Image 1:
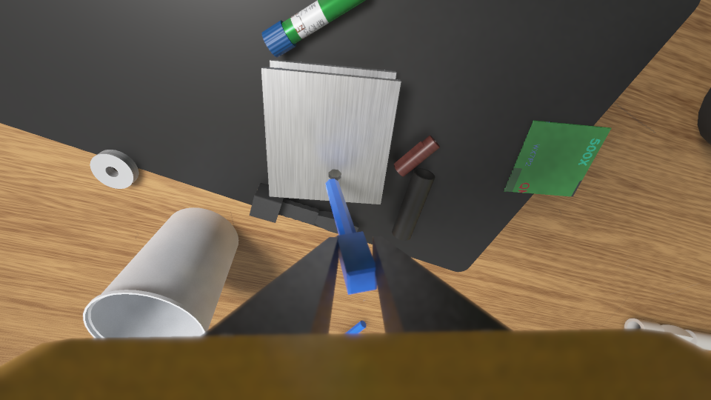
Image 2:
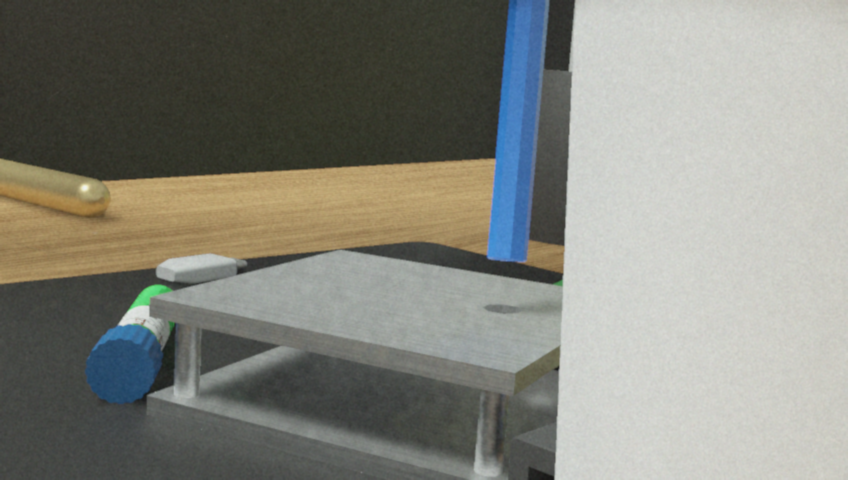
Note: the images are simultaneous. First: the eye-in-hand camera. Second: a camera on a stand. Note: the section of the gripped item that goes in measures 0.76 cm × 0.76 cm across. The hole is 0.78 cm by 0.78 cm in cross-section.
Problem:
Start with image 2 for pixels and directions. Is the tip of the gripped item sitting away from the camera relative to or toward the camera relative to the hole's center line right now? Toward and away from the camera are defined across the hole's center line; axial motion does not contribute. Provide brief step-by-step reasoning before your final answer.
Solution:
Image 2: tip at (506, 260), hole at (502, 309)
Image 1: tip at (332, 184), hole at (334, 175)
Let g be the gap along the axis, d the offset away from image 2's camera, and s the offset to the right in image 2
s ≈ 0.1 mm
In image 2 it looks 9.9 mm out along the axis: 0.97 g + 0.23 d = 9.9
In image 1 it looks -1.2 mm across the axis (right is positive): 0.92 d + 0.38 s = -1.2
Solving: g = 10.5 mm, d = -1.3 mm
=> Toward
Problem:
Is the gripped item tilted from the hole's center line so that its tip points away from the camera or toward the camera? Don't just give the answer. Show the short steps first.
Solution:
If it were straight, the gripped item would be seen about 79° from end-on
It's seen about 91° from end-on
Its tail end leans 91 - 79 = 12° away from the camera, so its tip points toward the camera
=> Toward
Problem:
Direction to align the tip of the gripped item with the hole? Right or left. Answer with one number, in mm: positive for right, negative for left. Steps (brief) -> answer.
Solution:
Tip at (506, 260), hole at (502, 309)
Gap along the axis ≈ 10.5 mm
Pushed straight in, it lands at (502, 310)
Its miss has a component of 0.3 px right
Scale that way ≈ 4.86 px/mm
Offset = 0.3 / 4.86 = 0.1 mm
=> -0.1
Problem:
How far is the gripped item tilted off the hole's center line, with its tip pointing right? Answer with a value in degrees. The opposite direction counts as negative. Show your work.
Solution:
Tip at (506, 260)
50 mm back along its center line: (527, 18)
If it were straight, that would be at (527, 10)
The difference has a component of 0.9 px right
At about 5.0 px/mm, that's 0.9 / 5.0 = 0.2 mm
Its tail end leans asin(0.2 / 50) = 0° that way
=> 0
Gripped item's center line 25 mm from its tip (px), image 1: (338, 206)
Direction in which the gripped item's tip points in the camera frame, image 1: [-0.20, -0.50, 0.84]
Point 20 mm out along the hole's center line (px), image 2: (510, 213)
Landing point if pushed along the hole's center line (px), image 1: (332, 175)
